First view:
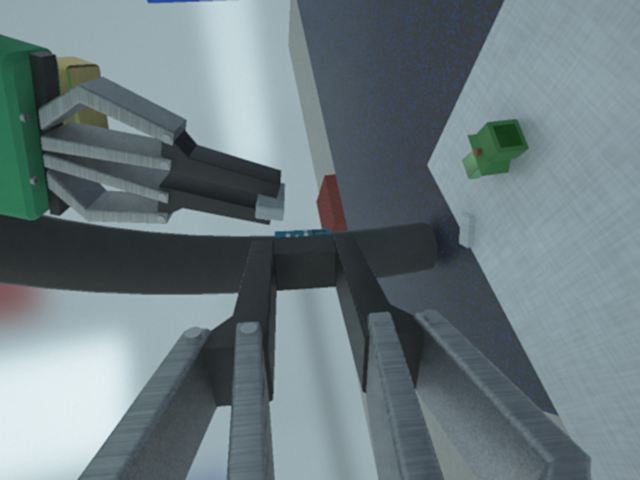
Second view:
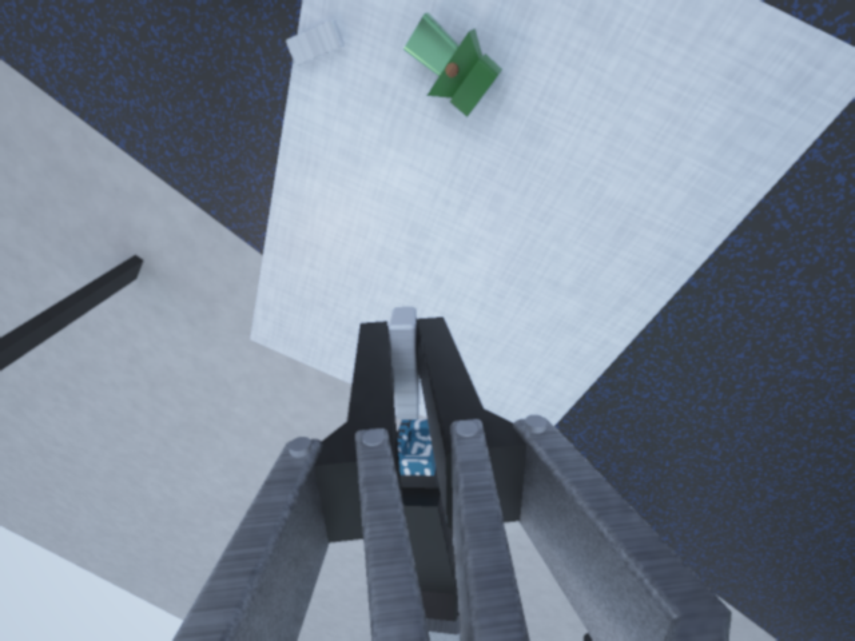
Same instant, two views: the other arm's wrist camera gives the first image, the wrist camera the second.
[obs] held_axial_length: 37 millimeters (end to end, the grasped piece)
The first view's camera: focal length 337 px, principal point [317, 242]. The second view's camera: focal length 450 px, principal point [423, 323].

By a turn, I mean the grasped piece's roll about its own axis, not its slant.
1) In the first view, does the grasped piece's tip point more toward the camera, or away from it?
Toward
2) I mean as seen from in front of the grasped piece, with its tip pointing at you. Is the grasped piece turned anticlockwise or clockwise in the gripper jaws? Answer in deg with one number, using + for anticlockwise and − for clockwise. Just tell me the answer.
7.7
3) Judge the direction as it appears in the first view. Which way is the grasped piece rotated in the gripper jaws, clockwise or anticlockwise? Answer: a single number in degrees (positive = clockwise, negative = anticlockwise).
-7.7
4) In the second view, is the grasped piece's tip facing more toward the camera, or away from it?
Away
